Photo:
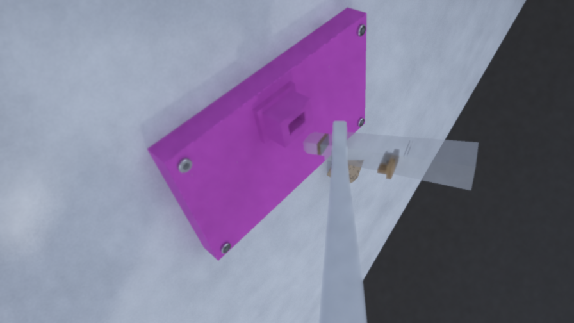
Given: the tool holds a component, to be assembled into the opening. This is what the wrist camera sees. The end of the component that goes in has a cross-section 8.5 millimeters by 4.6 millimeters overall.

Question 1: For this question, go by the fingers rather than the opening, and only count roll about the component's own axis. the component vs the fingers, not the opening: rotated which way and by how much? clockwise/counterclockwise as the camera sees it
clockwise, 11.2°
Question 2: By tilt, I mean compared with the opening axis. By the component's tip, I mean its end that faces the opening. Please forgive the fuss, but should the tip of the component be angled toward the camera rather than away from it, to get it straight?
No
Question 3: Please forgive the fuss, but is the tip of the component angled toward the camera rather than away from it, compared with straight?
Yes
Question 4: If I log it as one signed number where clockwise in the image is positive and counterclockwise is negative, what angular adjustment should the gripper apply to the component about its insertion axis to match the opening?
-14.4°
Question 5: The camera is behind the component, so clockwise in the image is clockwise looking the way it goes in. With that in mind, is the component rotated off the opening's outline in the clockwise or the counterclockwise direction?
It's rotated off in the clockwise direction.
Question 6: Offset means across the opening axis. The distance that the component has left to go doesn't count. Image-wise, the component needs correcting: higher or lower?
Higher
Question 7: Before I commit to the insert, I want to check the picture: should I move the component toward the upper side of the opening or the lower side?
Move it toward the upper side in the picture.
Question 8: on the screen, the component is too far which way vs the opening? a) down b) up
a
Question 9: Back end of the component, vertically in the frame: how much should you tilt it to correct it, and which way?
19.2°, down
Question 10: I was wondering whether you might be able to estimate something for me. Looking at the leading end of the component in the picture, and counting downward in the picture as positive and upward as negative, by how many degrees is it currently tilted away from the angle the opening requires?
+19.2°
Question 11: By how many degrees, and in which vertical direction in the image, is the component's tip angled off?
19.2° down
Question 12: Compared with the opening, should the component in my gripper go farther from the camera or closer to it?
It should go farther from the camera.
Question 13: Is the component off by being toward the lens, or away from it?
Toward the lens, 1.3 mm.
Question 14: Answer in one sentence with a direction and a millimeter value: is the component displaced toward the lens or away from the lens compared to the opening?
It is displaced 1.3 mm toward the lens.
